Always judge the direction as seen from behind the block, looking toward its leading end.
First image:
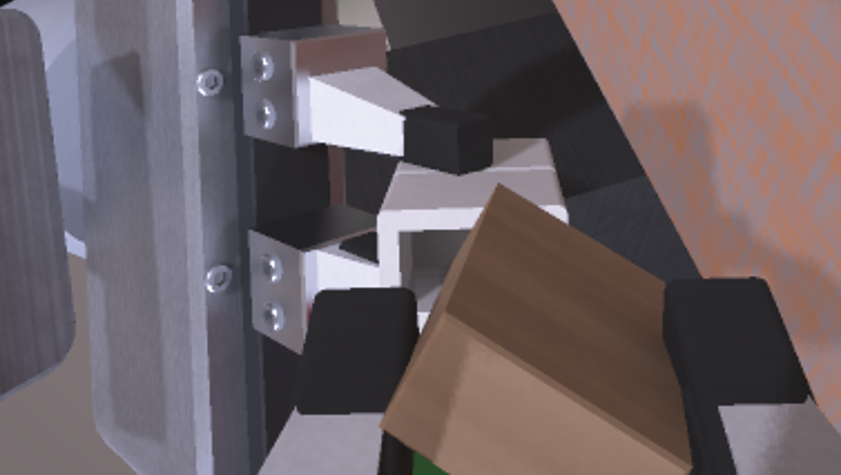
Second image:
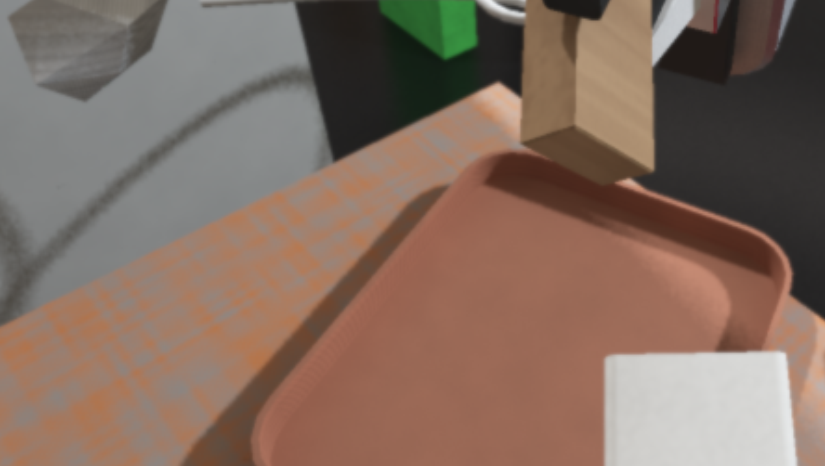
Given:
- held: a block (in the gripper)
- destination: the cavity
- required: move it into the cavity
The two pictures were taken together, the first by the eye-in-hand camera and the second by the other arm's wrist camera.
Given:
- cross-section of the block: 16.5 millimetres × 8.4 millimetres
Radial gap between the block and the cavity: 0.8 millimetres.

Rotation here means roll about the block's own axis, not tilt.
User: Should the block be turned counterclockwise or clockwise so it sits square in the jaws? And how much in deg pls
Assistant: Counterclockwise, 31°

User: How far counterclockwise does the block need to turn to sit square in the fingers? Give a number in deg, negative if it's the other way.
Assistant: 31
